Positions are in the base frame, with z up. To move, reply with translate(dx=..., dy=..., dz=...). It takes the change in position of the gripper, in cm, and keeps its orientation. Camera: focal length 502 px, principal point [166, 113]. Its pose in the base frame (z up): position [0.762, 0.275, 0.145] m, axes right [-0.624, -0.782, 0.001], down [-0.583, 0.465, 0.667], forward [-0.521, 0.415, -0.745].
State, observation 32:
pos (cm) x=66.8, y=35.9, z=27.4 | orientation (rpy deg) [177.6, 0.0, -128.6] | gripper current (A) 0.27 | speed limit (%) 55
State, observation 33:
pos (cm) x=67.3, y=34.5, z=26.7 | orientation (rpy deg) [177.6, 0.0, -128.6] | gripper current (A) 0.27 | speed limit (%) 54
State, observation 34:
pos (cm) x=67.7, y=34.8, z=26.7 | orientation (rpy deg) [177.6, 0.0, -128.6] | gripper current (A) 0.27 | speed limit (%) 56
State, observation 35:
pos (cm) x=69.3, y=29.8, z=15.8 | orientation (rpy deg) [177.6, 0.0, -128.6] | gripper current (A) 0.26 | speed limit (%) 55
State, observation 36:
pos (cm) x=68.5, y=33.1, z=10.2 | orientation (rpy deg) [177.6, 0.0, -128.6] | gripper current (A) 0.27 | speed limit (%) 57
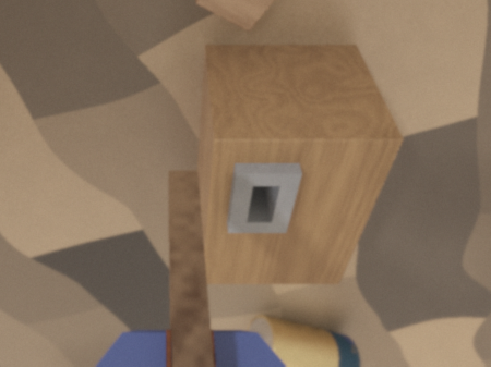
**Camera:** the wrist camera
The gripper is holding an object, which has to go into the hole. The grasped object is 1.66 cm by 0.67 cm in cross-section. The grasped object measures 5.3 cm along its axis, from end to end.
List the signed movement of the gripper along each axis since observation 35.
x=-0.8, y=3.3, z=-5.6

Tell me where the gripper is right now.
x=68.5, y=33.1, z=10.2

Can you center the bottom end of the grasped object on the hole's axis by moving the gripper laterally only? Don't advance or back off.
translate(dx=-3.7, dy=-0.3, dz=0.0)

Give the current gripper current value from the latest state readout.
0.27 A
